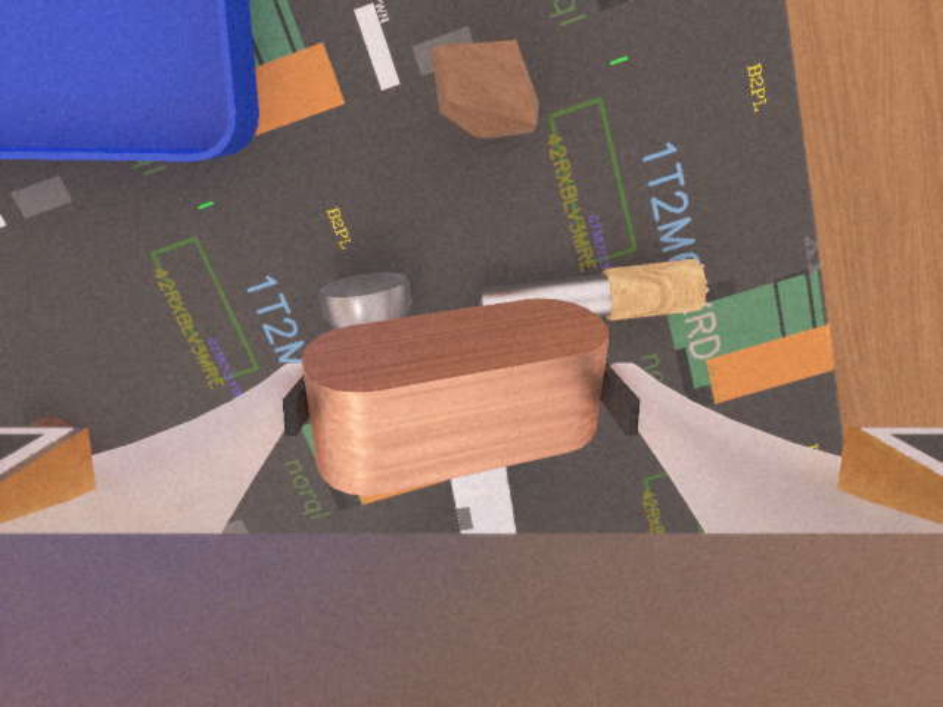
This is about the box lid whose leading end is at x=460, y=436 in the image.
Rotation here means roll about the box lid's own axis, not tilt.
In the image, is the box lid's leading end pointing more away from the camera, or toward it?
Away

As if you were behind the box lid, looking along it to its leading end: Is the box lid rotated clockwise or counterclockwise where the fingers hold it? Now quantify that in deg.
Counterclockwise, 18.4 degrees

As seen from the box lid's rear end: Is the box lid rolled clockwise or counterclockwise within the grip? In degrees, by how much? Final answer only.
Counterclockwise, 18.4 degrees
